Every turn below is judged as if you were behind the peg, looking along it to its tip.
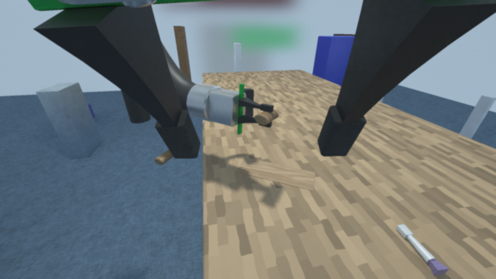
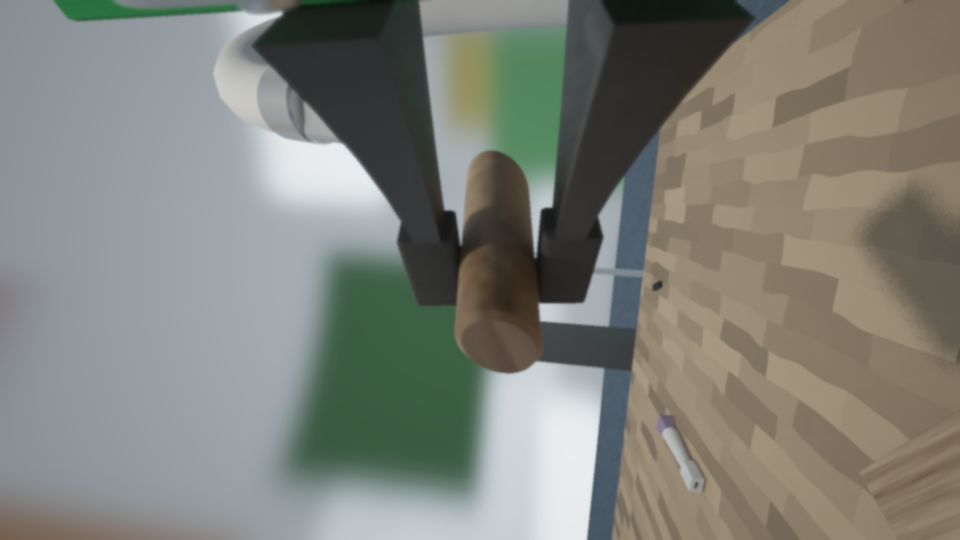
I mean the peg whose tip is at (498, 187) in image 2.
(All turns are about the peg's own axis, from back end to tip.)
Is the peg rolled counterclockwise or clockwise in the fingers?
counterclockwise
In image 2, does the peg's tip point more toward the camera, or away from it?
away
